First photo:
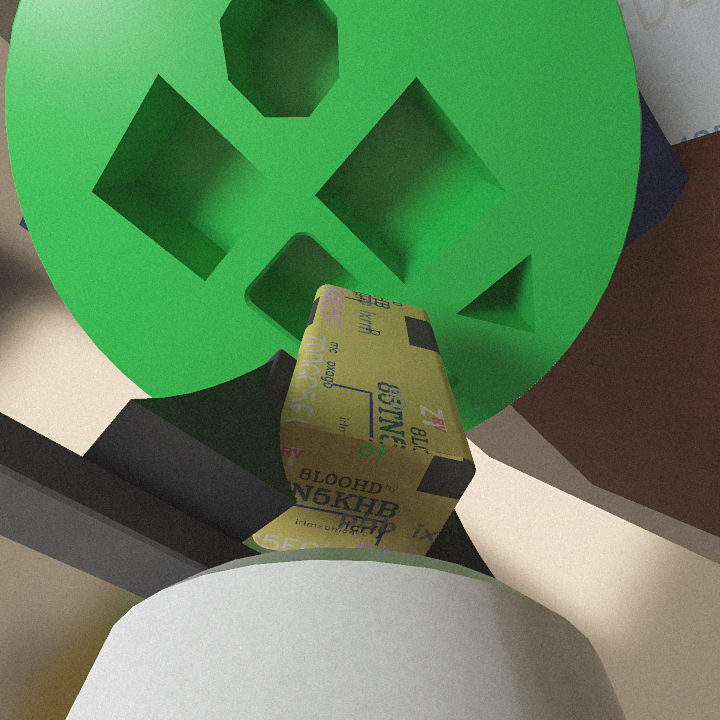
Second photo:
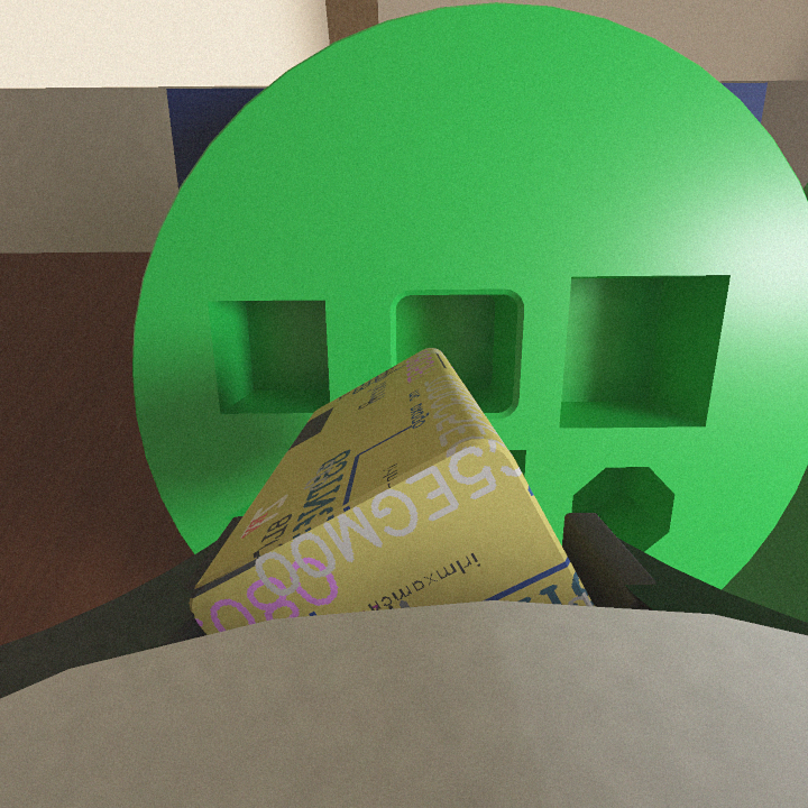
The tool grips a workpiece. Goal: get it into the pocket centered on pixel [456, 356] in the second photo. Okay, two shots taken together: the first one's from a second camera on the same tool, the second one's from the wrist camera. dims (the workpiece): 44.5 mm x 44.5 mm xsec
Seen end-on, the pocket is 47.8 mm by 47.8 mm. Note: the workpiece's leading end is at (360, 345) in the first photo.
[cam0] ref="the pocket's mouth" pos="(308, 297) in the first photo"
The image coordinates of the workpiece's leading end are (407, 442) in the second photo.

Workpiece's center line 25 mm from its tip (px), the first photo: (359, 380)
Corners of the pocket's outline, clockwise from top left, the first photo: (302, 230), (374, 297), (313, 354), (243, 298)
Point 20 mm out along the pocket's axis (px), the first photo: (302, 314)
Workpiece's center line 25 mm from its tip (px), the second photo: (409, 477)
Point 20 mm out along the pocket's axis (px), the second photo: (463, 365)
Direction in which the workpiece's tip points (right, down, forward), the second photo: [0.00, -0.24, 0.97]
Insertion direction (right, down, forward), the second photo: [0.00, -0.24, 0.97]
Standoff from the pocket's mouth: 47 mm
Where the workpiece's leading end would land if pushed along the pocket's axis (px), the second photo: (404, 402)
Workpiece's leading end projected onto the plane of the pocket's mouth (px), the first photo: (362, 300)

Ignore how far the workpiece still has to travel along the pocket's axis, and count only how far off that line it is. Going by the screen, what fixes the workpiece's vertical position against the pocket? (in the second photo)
Bring it higher

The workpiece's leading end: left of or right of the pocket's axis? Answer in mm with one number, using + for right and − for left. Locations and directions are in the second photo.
-20

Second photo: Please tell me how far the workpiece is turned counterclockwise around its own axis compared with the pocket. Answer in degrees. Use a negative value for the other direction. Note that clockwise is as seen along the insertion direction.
29

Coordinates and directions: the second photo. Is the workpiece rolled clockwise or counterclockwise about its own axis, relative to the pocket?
Counterclockwise

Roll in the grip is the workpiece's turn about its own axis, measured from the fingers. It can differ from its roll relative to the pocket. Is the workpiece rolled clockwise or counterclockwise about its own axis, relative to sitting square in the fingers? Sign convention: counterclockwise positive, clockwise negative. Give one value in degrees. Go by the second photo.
29

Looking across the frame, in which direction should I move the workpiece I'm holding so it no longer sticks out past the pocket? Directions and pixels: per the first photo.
To the left.

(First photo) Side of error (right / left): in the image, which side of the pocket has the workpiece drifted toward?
Right
